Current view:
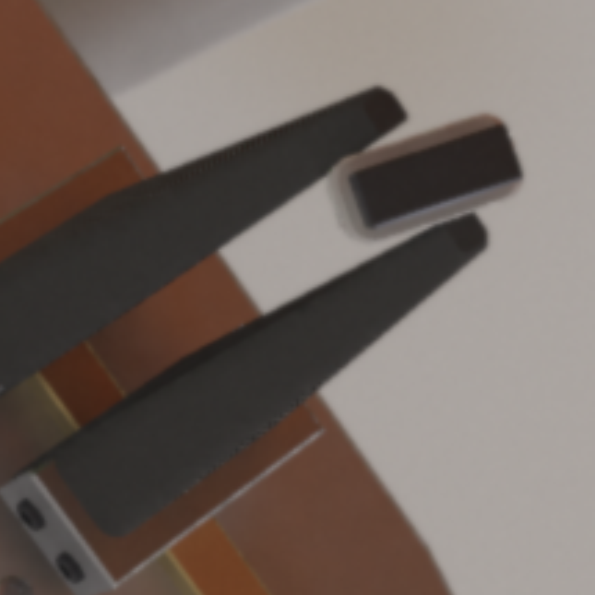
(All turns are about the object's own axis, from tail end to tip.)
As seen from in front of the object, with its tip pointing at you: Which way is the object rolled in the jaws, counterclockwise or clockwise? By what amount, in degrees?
16 deg clockwise
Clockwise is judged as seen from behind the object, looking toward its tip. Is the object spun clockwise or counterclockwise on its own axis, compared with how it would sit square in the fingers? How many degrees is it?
16 deg counterclockwise
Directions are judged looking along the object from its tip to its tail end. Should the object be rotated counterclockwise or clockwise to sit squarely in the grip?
counterclockwise
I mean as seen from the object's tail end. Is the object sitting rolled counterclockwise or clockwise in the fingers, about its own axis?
counterclockwise
